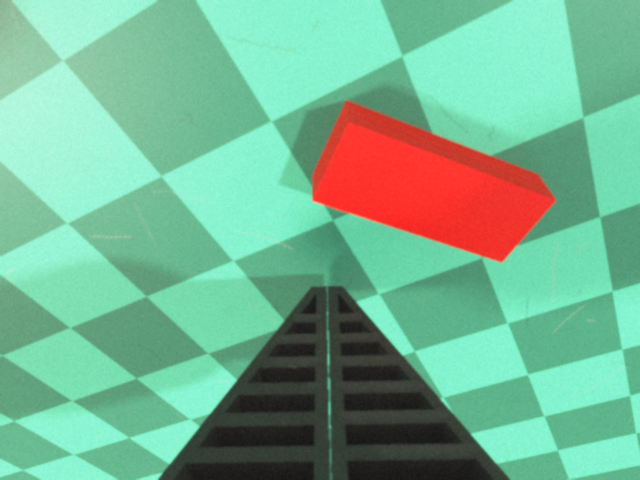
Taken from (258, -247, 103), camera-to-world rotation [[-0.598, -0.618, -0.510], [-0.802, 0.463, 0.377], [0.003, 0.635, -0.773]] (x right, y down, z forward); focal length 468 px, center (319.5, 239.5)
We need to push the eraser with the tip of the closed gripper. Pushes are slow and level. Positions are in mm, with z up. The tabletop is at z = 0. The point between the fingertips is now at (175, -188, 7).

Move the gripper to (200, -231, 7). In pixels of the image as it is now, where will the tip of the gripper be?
(411, 166)

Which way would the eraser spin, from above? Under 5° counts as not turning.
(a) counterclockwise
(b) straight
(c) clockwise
c

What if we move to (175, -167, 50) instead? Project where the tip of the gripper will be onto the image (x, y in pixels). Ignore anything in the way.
(258, 467)

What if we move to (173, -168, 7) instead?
(280, 329)
